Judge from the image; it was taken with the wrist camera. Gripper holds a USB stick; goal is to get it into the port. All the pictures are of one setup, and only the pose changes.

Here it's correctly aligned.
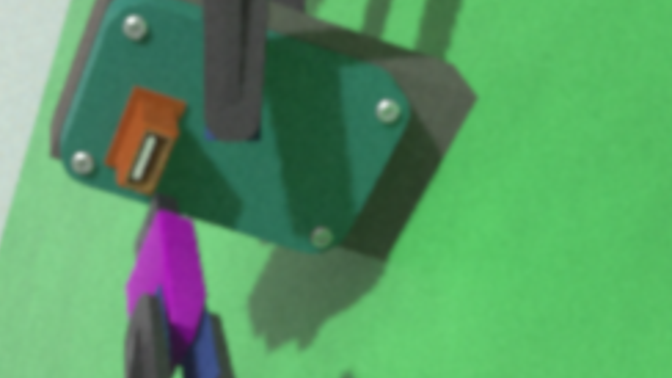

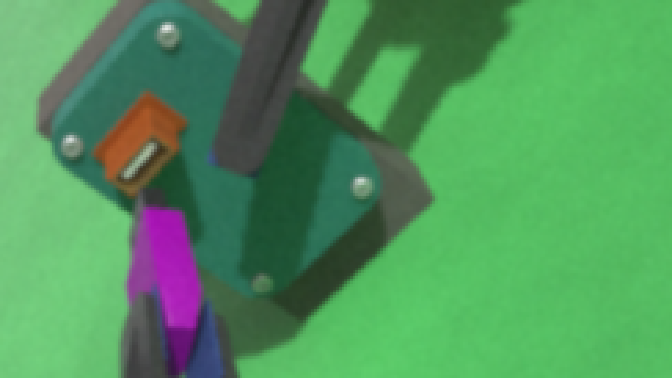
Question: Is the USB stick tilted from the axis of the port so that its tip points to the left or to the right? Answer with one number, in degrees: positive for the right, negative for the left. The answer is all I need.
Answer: -3
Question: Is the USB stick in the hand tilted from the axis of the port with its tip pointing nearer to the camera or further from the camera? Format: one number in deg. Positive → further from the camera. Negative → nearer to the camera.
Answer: -3
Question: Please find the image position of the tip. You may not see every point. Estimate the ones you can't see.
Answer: [145, 214]
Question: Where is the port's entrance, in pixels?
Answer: [142, 164]
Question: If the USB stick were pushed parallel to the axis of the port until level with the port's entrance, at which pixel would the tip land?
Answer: [137, 146]
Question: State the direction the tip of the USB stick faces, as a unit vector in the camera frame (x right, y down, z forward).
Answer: [-0.04, -0.56, 0.83]

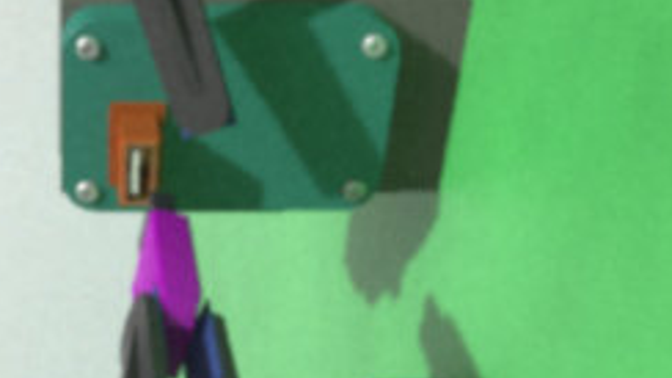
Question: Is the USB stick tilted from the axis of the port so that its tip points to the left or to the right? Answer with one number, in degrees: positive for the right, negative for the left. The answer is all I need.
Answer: 0
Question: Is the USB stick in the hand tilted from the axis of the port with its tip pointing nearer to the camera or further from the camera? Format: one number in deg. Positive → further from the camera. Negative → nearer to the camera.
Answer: -1
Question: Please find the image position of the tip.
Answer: [155, 219]
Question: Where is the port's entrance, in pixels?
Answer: [139, 174]
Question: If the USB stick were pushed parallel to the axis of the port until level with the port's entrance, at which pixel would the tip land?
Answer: [149, 173]
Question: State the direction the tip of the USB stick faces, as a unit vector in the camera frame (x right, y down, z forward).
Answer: [0.02, -0.53, 0.85]

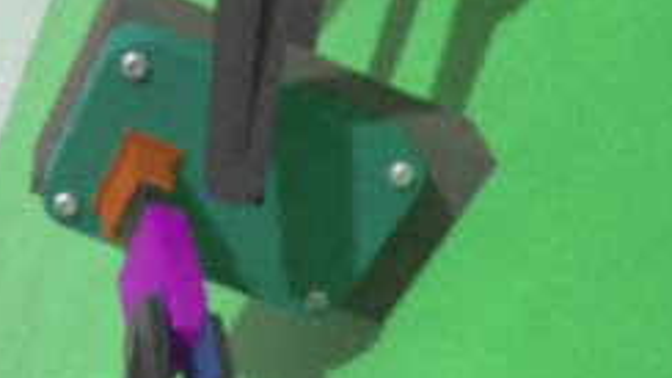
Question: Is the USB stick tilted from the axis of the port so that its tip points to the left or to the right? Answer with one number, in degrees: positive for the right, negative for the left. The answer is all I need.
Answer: -5
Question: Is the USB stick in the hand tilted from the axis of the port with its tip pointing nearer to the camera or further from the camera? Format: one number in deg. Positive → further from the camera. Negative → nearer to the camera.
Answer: -3
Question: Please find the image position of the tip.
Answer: [141, 209]
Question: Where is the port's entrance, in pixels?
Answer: [137, 213]
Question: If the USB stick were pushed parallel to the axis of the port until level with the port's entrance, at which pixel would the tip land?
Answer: [140, 206]
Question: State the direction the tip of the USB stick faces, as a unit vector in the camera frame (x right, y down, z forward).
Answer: [-0.06, -0.58, 0.81]

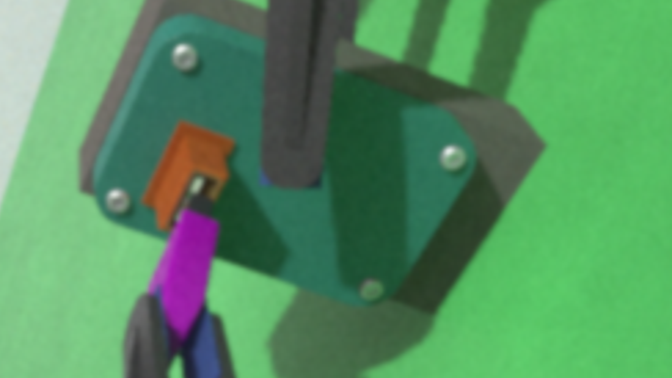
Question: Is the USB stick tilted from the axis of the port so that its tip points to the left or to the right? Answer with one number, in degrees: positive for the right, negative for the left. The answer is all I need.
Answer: 11
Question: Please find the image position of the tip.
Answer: [191, 220]
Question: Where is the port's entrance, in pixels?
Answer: [193, 204]
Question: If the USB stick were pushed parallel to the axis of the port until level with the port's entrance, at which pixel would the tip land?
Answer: [190, 211]
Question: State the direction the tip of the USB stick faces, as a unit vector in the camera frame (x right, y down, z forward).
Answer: [0.21, -0.53, 0.82]

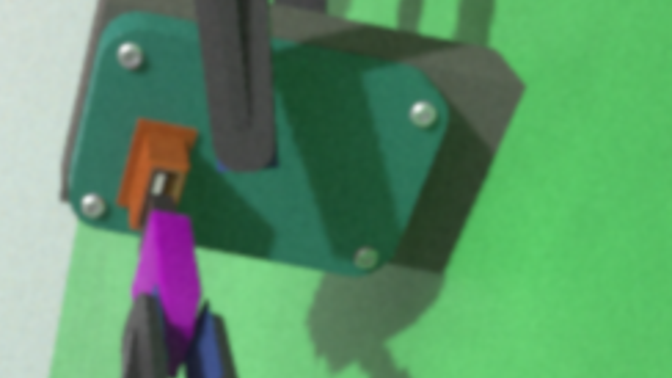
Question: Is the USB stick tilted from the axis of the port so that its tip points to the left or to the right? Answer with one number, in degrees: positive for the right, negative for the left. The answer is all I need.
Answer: -1
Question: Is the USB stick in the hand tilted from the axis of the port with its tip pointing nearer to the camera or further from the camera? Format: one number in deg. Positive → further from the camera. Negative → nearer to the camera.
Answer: 0
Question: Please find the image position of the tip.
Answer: [155, 221]
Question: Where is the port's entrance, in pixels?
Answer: [159, 199]
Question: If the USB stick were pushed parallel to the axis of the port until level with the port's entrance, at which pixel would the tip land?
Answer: [155, 215]
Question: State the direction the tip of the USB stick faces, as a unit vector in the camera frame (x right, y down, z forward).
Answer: [0.02, -0.52, 0.85]

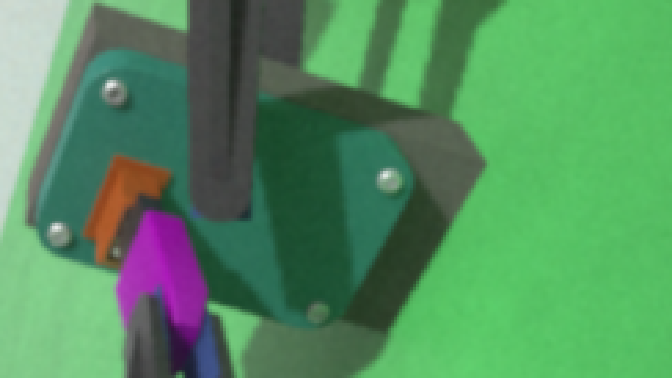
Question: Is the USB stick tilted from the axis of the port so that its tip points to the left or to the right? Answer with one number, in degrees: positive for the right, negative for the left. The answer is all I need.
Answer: -5
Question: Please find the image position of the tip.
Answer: [138, 221]
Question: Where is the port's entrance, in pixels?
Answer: [128, 237]
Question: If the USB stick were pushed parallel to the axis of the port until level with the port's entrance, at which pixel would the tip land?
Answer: [138, 220]
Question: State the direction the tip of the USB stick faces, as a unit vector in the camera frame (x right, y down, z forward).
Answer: [-0.07, -0.52, 0.85]

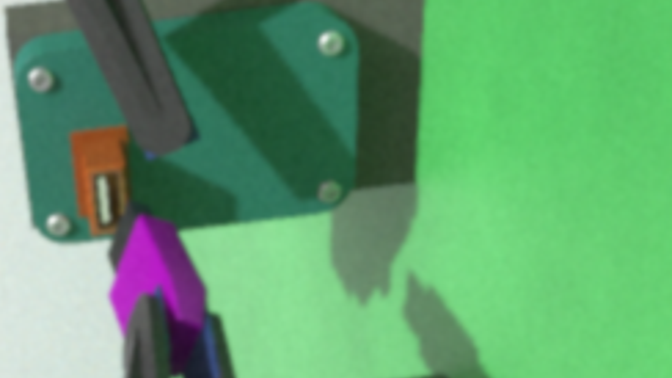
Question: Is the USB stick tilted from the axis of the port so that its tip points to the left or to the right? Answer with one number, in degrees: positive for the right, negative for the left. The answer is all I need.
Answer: -5
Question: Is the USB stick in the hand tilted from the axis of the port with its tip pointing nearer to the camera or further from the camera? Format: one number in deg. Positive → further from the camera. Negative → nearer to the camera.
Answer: 0
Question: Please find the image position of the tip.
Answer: [127, 229]
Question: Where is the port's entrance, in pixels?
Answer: [108, 201]
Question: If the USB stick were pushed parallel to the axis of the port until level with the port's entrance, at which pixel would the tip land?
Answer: [121, 202]
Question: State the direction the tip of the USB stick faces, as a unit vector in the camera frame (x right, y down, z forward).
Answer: [-0.13, -0.48, 0.87]
